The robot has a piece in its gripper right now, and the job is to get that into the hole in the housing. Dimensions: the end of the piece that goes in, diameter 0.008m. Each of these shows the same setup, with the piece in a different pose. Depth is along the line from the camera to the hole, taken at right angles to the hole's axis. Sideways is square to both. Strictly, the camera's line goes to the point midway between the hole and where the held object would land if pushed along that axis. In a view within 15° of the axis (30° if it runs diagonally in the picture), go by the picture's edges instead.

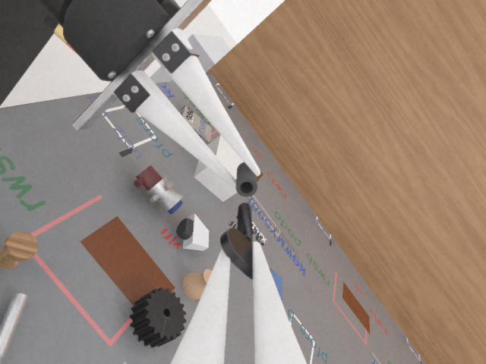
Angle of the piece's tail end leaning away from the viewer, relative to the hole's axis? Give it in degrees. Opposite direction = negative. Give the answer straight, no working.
0
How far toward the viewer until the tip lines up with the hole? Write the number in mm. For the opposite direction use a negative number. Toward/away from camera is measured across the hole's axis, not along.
2.4
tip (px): [244, 208]
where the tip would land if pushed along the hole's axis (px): [245, 191]

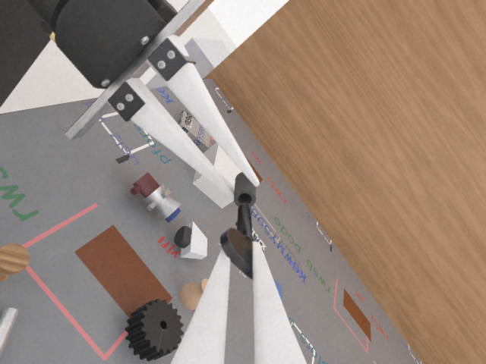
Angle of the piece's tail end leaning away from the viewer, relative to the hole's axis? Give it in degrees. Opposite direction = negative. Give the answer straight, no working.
0
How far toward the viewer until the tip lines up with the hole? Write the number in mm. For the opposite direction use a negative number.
0.0
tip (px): [244, 208]
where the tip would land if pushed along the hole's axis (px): [244, 199]

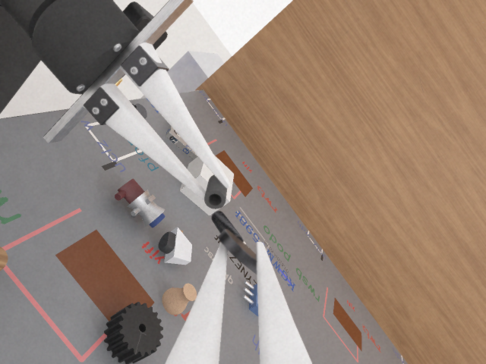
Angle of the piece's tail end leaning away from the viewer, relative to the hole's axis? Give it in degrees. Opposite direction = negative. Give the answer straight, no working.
-8
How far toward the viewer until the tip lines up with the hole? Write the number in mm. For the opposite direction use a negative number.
0.4
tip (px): [217, 216]
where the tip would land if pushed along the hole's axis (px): [220, 201]

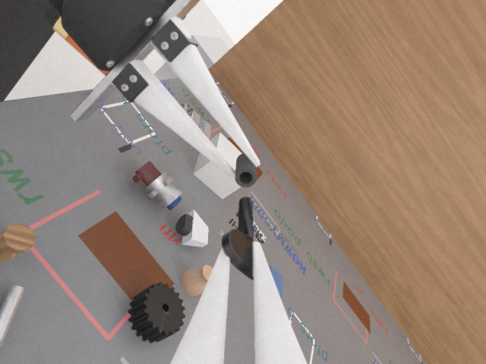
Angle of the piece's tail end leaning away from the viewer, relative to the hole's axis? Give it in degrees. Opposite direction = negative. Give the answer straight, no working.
7
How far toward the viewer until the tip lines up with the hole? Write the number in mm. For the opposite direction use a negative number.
4.7
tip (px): [245, 201]
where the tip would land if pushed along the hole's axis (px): [245, 184]

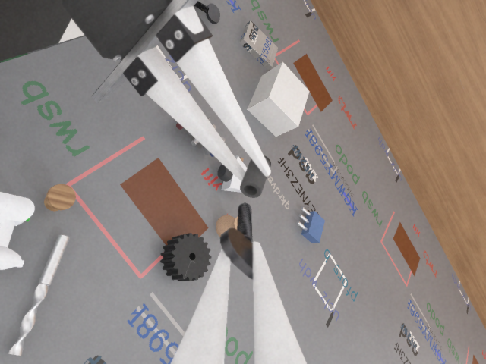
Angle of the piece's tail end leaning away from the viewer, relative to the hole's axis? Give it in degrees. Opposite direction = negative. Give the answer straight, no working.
-22
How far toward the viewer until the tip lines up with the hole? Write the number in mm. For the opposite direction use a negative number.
2.1
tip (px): [244, 208]
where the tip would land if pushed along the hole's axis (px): [250, 192]

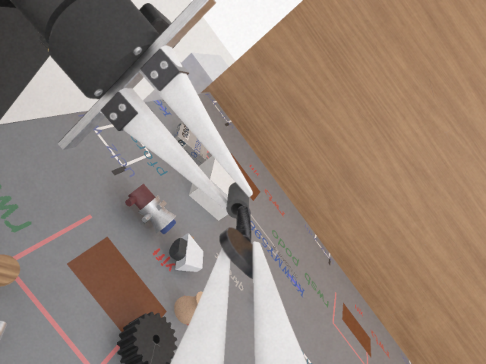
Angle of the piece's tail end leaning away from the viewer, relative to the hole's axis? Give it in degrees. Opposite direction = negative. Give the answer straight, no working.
-1
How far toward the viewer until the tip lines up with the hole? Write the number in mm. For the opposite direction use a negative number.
-2.3
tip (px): [243, 211]
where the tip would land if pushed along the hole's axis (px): [243, 206]

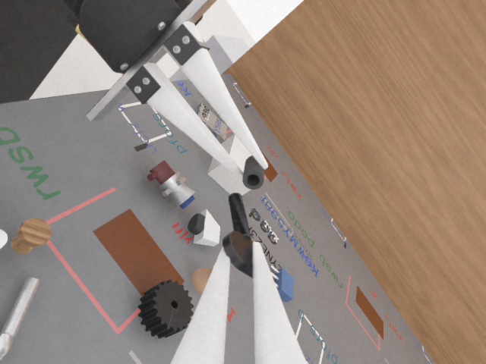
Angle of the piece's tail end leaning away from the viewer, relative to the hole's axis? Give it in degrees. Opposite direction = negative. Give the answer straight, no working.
11
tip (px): [235, 197]
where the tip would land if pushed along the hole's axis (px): [238, 178]

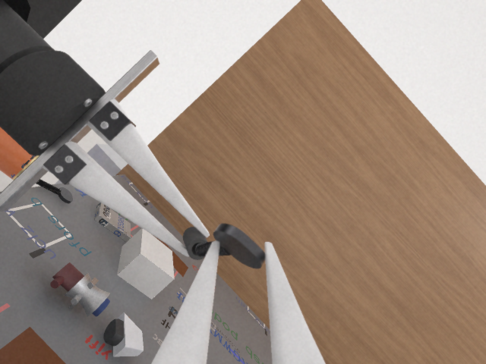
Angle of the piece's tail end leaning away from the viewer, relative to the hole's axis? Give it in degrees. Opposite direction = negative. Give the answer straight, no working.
-12
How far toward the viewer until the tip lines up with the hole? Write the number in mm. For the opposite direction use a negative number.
-3.1
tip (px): [201, 249]
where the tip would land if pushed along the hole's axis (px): [198, 243]
